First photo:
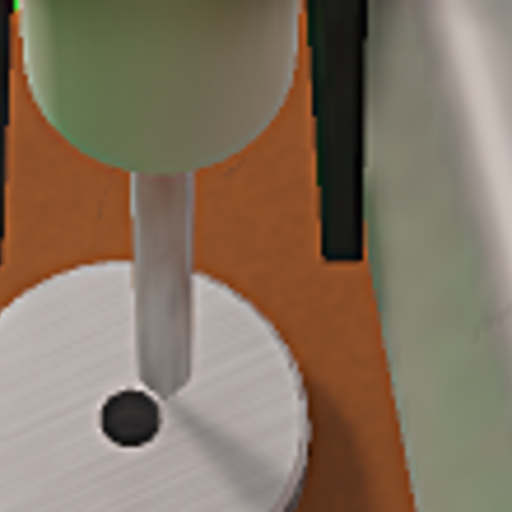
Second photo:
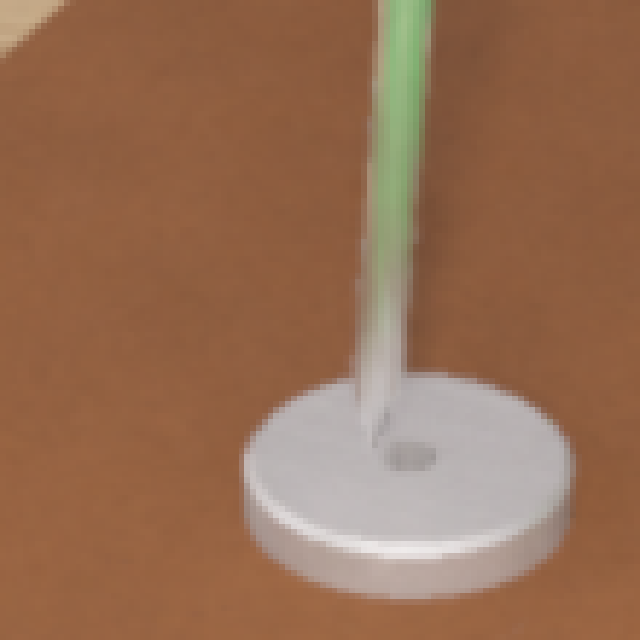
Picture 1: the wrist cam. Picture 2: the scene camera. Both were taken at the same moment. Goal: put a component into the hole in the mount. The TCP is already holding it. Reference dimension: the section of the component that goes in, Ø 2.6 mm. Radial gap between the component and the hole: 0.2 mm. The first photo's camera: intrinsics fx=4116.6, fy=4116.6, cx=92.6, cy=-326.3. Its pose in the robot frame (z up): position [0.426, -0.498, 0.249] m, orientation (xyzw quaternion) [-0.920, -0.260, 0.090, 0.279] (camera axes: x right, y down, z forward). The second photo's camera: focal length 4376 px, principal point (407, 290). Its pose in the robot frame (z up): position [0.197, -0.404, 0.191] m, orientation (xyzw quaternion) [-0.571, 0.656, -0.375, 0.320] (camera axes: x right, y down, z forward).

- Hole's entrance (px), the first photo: (130, 418)
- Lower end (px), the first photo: (164, 395)
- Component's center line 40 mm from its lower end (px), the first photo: (160, 43)
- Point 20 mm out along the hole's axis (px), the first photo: (124, 227)
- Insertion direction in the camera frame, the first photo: [0.02, 0.56, 0.83]
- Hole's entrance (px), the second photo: (408, 456)
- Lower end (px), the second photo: (372, 447)
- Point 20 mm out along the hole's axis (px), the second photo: (412, 112)
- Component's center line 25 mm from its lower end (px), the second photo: (406, 1)
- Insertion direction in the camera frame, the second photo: [-0.01, 0.86, 0.51]
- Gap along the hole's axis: 0.02 cm
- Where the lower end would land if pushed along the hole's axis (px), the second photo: (372, 450)
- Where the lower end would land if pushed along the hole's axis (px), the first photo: (164, 397)
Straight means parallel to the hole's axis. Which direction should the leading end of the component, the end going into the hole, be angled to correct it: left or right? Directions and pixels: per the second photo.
right
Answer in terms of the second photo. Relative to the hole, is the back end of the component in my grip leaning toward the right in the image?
Yes
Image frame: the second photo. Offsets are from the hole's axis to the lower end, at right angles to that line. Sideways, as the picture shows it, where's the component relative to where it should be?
Too far left
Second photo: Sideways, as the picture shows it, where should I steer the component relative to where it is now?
Further right
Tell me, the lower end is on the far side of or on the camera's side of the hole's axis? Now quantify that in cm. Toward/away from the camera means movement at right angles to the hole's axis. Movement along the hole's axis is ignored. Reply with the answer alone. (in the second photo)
Far side, 0.06 cm
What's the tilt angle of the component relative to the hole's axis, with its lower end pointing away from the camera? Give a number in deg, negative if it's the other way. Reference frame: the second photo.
-3
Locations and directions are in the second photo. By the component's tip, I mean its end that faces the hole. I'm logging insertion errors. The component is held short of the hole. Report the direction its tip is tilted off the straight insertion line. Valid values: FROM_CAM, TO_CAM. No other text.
TO_CAM
